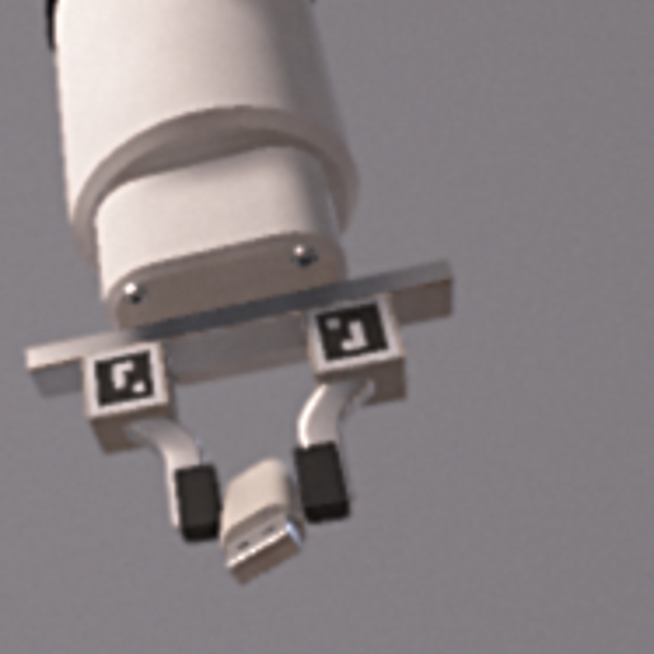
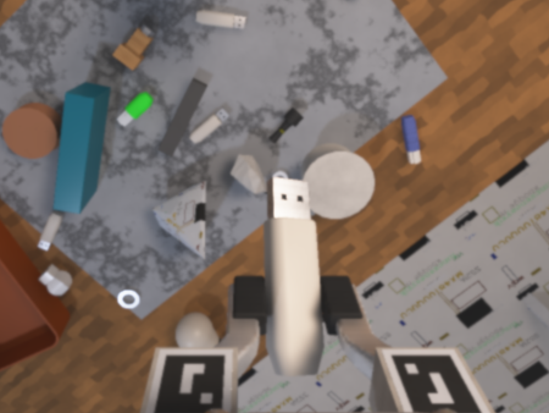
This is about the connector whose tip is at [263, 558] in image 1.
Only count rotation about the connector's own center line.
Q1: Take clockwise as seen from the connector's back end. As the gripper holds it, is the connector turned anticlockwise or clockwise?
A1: Clockwise

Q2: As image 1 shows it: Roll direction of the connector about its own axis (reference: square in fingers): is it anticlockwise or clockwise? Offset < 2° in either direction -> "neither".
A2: Anticlockwise

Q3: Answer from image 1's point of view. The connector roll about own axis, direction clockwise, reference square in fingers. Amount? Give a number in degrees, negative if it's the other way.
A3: -23

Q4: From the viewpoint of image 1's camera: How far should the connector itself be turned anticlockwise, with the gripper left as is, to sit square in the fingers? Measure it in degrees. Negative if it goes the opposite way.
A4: -23
